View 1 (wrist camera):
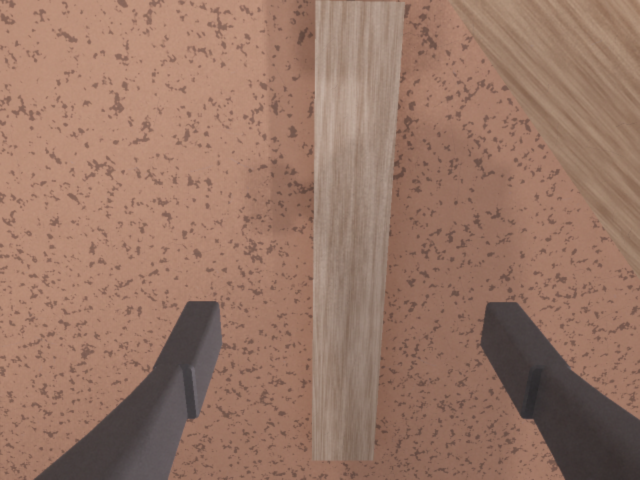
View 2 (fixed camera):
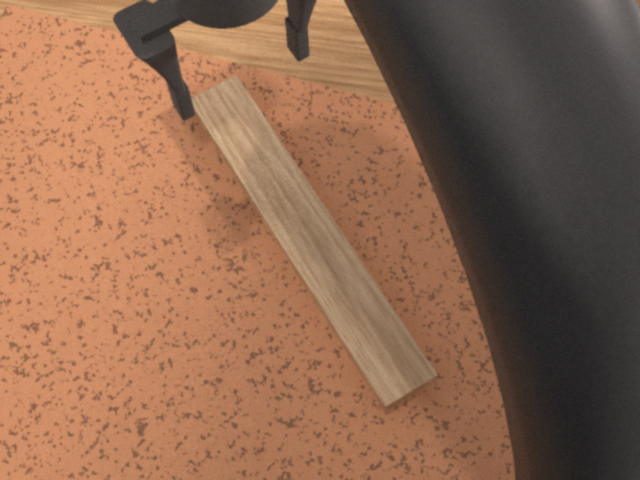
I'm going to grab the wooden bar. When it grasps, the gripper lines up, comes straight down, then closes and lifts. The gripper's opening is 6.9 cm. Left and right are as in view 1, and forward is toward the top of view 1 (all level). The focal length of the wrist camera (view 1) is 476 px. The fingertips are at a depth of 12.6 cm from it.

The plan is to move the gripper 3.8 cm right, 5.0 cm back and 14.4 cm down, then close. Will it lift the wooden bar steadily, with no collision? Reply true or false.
false

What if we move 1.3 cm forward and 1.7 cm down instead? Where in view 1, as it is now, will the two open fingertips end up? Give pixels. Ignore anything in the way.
(228, 254) and (468, 255)

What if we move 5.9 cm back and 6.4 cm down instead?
(258, 364) and (417, 364)
